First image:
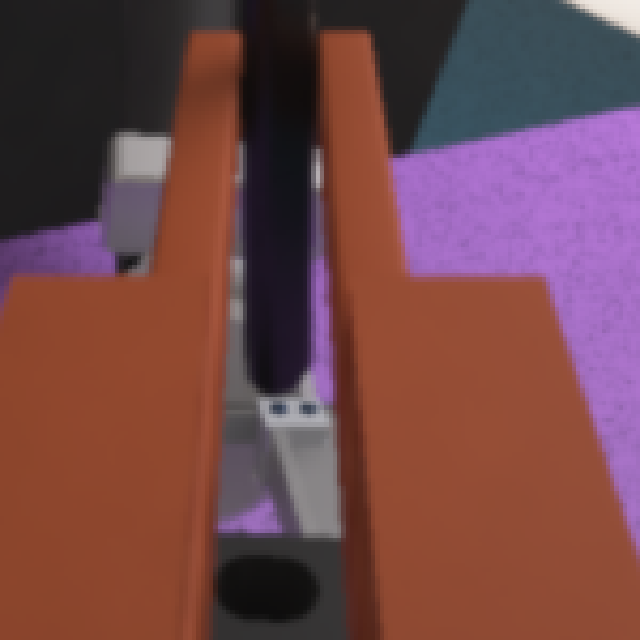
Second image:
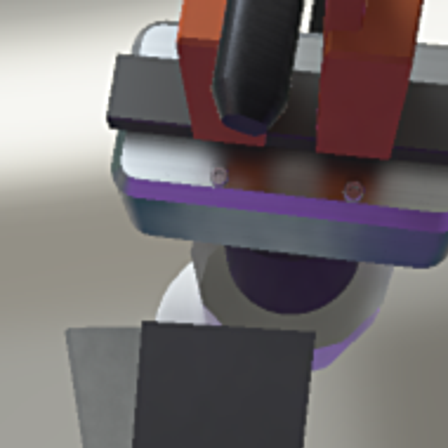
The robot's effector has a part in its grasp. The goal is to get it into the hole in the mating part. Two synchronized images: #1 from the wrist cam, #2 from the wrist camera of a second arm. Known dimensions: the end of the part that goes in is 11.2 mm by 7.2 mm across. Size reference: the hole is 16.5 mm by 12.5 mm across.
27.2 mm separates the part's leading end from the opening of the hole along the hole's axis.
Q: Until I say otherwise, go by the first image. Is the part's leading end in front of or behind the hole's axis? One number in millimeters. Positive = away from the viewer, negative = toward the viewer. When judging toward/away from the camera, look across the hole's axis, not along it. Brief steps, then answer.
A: The first image: leading end at (278, 385), hole at (266, 587)
The second image: leading end at (244, 125), hole at (233, 335)
Let g be the gap along the axis, d the offset away from the first image's camera, and s the offset to the right in the first image
s ≈ -0.6 mm
In the first image it looks 28.0 mm out along the axis: 0.7 g + 0.71 d = 28.0
In the second image it looks 28.5 mm out along the axis: 0.99 g + 0.11 d - 0.02 s = 28.5
Solving: g = 27.4 mm, d = 12.4 mm
Answer: 12.4

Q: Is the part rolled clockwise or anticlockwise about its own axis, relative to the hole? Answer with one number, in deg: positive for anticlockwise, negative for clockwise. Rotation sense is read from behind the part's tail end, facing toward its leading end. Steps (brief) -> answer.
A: Across its leading end, its midline runs from (259, 392) to (297, 377)
Matched to the hole, that would run from (257, 385) to (299, 385)
So it's rolled about 28° anticlockwise
Answer: 28

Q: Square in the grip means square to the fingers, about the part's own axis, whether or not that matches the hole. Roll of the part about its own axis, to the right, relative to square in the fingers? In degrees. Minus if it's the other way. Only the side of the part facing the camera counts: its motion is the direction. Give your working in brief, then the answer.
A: Across its leading end, its midline runs from (259, 392) to (297, 377)
Square in the fingers, that would run from (257, 385) to (299, 385)
So it's rolled about 28° to the right
Answer: 28

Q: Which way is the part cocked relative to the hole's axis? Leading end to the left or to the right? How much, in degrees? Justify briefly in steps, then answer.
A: Leading end at (278, 385)
50 mm back along its center line: (278, 116)
If it were straight, that would be at (301, 91)
The difference has a component of 20.2 px to the left
At about 7.0 px/mm, that's 20.2 / 7.0 = 2.9 mm
Its tail end leans asin(2.9 / 50) = 3° that way, so its leading end points to the right
Answer: 3 deg right

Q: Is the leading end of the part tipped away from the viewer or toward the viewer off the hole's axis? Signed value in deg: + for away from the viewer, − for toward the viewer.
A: 9

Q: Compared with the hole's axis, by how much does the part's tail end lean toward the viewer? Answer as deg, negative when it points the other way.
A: 9
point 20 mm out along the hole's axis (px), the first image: (274, 479)
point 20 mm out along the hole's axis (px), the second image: (245, 203)
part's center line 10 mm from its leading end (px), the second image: (256, 55)
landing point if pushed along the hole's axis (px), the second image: (225, 324)
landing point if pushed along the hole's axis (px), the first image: (267, 526)

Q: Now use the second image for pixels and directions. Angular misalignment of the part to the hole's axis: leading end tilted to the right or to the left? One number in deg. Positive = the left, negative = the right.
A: 5

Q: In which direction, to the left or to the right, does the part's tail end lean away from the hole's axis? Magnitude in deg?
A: 5 deg right
